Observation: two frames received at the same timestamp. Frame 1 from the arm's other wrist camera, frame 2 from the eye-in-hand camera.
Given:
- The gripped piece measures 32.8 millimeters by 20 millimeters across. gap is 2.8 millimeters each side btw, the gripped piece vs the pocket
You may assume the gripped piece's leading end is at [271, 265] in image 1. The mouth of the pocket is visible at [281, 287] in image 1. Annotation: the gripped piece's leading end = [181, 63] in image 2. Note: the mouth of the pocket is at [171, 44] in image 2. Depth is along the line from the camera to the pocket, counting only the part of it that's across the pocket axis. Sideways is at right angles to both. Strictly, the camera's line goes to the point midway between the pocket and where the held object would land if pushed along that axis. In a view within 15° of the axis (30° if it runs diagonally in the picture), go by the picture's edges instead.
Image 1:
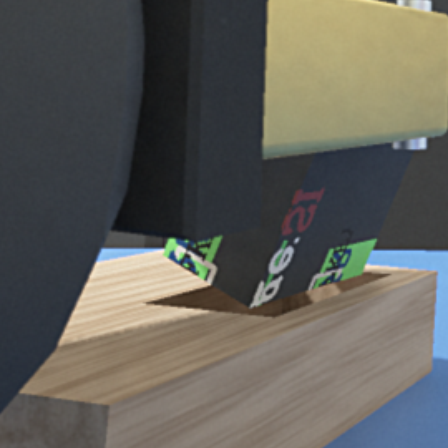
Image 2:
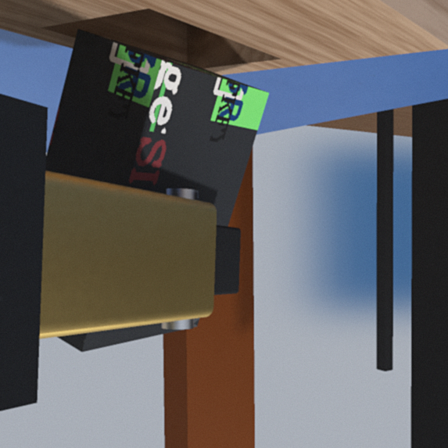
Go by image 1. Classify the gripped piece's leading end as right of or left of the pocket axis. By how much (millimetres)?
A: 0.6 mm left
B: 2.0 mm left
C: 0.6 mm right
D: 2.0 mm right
B
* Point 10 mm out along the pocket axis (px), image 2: [172, 96]
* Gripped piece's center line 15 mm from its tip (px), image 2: [160, 137]
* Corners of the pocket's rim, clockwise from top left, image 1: [141, 303], [285, 264], [392, 274], [274, 317]
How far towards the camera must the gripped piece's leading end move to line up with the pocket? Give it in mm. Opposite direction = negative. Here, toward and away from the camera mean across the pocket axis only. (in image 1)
+1.5
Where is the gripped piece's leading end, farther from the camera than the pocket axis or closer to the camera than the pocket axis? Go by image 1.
Farther
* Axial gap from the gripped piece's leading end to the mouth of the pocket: 3.9 mm
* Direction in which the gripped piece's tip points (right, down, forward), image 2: [0.33, -0.92, -0.20]
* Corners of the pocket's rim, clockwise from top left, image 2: [40, 27], [148, 8], [281, 58], [187, 70]
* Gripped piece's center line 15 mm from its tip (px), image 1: [301, 194]
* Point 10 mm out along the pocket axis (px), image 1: [285, 234]
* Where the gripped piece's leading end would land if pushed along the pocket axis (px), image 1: [269, 286]
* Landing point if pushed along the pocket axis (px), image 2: [181, 43]
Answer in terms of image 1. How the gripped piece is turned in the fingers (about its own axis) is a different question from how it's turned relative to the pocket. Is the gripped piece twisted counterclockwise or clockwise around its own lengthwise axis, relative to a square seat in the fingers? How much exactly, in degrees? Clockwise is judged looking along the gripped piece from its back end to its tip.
5° counterclockwise
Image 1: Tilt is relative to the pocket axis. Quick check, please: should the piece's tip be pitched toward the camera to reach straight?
Yes
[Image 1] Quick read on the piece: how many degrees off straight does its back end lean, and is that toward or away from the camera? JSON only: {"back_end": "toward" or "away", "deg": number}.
{"back_end": "toward", "deg": 13}
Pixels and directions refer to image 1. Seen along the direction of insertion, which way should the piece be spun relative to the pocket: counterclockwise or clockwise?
It should be spun counterclockwise.
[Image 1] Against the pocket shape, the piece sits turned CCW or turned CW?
CW
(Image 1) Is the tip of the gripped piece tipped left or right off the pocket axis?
Left
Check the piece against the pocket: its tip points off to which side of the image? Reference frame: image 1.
Left
